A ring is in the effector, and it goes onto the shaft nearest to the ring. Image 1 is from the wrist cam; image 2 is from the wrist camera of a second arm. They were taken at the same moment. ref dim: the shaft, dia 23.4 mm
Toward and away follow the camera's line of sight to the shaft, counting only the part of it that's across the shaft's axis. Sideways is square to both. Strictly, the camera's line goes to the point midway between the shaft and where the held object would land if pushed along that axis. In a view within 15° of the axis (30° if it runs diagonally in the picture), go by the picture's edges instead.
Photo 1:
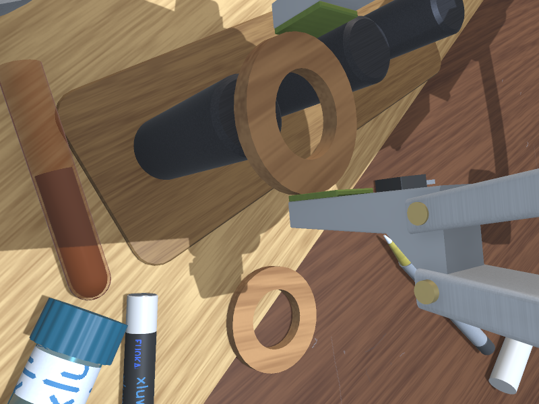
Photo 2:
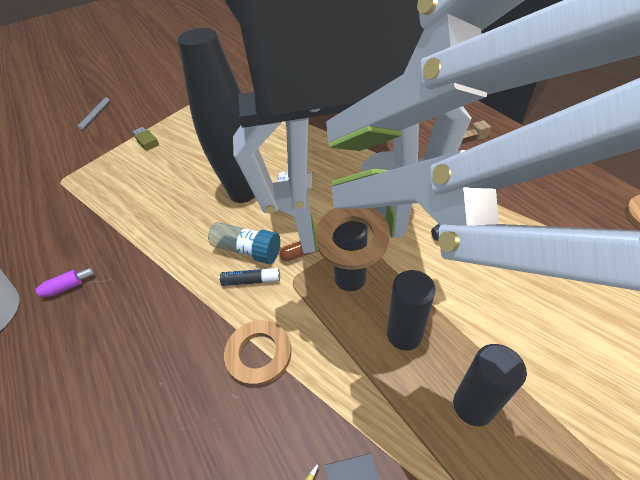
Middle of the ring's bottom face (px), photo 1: (294, 116)
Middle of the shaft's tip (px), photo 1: (251, 114)
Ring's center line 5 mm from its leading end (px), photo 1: (307, 114)
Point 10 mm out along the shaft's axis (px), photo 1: (273, 105)
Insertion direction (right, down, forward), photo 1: [-0.59, 0.07, 0.80]
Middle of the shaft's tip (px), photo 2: (349, 225)
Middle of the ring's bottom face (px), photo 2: (352, 237)
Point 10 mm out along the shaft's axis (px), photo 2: (348, 214)
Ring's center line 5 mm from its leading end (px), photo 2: (352, 233)
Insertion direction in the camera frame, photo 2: [0.07, 0.64, 0.76]
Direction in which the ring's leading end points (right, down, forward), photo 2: [0.12, 0.54, 0.83]
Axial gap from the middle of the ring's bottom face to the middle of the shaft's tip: 3.0 mm
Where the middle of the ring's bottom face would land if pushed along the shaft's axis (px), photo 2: (352, 241)
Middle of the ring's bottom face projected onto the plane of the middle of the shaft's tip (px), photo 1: (287, 119)

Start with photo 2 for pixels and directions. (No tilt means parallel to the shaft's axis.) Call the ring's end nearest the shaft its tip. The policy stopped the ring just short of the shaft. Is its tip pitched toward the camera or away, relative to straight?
Its tip is pitched away from the camera.

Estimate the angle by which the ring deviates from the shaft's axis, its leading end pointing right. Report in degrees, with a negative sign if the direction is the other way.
2.4

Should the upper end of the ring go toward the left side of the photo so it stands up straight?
No

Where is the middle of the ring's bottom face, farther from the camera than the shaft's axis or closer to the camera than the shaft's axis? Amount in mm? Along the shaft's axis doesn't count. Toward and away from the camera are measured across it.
12.6 mm closer

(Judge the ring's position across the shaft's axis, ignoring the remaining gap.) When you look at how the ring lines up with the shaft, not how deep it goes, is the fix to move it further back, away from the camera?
Yes

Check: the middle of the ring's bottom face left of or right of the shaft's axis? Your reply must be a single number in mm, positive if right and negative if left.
2.0
